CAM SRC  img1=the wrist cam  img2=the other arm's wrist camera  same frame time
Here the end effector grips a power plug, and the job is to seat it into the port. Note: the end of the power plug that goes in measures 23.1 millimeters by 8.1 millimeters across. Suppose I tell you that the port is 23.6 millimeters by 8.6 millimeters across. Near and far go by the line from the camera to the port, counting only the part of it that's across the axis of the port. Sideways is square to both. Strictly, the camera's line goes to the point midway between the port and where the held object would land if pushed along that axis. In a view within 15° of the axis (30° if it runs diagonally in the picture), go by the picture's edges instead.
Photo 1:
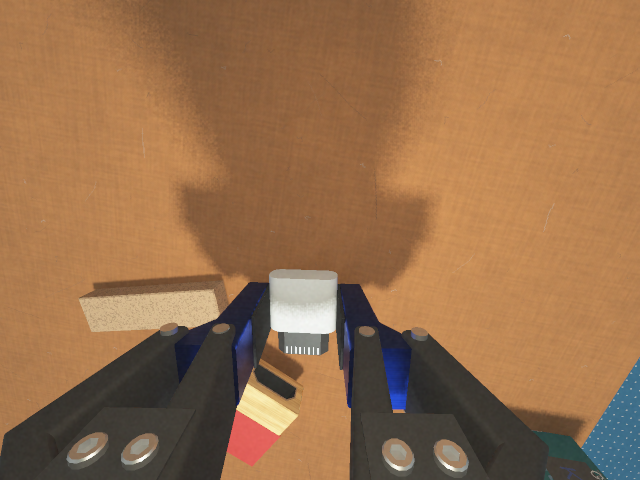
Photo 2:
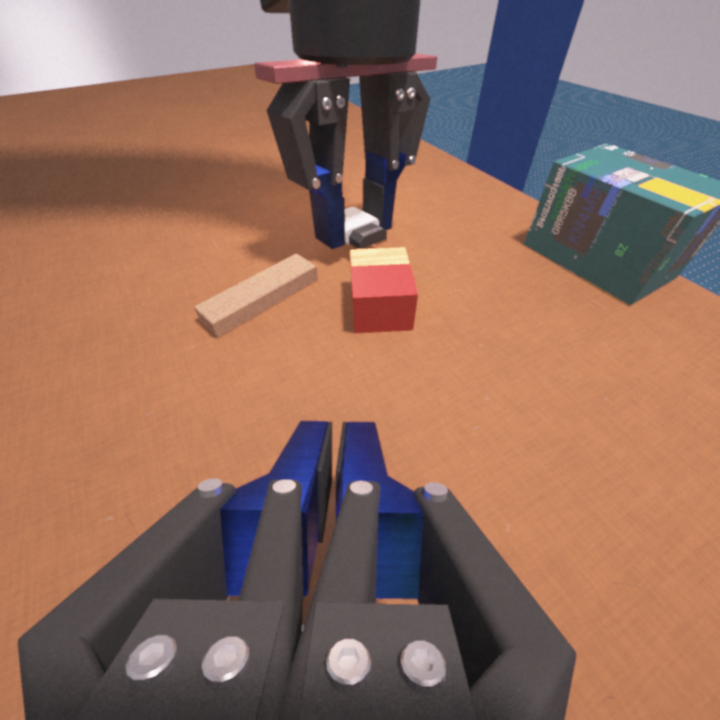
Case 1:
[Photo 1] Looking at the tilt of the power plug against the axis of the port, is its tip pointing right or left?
Right

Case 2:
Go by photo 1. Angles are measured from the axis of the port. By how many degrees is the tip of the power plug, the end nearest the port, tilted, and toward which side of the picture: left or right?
34° to the right
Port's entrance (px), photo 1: (274, 383)
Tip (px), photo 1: (303, 349)
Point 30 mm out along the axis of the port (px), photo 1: (309, 342)
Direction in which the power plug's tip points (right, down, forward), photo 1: [-0.01, 0.97, 0.22]
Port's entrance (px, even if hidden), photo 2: (377, 261)
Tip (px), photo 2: (373, 238)
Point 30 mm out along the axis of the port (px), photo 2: (373, 234)
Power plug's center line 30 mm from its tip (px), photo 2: (346, 222)
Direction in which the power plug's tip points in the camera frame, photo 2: [0.62, 0.56, -0.56]
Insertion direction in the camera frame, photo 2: [0.06, 0.75, -0.65]
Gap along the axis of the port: 25.3 mm
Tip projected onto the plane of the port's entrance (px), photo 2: (377, 261)
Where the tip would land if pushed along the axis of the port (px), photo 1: (274, 383)

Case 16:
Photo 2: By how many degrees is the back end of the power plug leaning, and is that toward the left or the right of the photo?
35°, toward the left.

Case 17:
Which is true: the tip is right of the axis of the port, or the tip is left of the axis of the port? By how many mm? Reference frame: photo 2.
0.0 mm
